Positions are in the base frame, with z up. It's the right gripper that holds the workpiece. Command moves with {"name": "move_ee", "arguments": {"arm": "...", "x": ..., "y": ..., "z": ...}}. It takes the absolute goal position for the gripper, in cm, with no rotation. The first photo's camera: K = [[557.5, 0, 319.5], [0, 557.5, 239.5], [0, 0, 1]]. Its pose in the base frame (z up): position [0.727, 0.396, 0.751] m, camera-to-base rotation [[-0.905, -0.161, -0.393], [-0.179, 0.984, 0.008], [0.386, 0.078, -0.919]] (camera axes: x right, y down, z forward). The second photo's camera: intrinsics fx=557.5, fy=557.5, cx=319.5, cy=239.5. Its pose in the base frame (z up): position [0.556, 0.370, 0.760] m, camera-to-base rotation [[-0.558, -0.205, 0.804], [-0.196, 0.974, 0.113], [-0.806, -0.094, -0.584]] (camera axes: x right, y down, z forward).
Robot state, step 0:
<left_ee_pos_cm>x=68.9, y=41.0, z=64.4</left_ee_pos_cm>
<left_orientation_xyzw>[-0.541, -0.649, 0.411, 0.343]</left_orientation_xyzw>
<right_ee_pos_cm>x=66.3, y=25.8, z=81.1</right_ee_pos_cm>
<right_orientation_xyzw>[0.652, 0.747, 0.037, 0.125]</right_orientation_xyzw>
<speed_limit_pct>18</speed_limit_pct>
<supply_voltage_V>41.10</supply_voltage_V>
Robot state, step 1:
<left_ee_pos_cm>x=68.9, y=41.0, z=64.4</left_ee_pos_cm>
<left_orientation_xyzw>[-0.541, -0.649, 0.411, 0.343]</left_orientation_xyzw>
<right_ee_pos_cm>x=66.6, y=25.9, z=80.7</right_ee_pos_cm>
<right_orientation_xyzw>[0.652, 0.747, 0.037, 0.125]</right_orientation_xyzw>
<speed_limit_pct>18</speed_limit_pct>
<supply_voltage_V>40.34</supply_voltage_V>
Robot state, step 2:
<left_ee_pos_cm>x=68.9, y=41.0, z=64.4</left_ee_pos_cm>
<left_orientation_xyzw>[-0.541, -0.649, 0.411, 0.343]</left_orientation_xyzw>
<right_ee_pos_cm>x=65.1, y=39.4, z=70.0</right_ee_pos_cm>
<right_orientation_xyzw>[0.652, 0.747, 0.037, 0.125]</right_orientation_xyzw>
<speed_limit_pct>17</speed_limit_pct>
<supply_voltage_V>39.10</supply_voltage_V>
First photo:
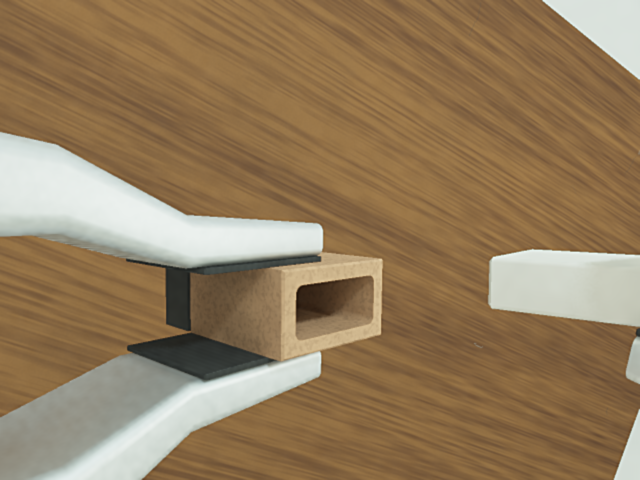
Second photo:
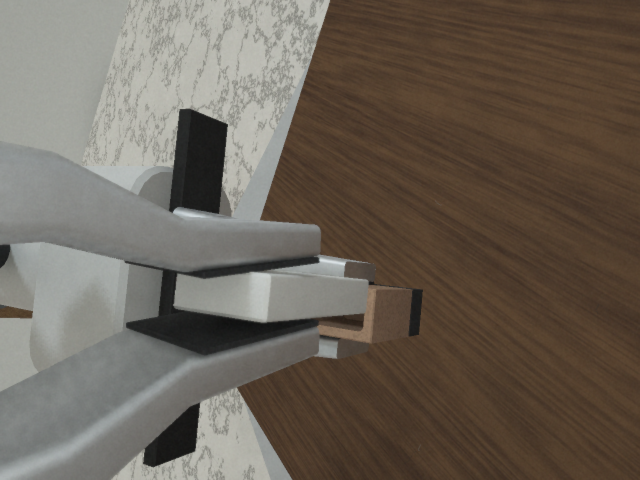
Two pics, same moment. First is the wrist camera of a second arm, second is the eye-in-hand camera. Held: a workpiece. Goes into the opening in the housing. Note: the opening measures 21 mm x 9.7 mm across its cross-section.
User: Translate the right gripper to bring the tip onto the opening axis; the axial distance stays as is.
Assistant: {"name": "move_ee", "arguments": {"arm": "right", "x": 66.2, "y": 40.3, "z": 70.5}}

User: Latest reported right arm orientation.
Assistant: [0.652, 0.747, 0.037, 0.125]
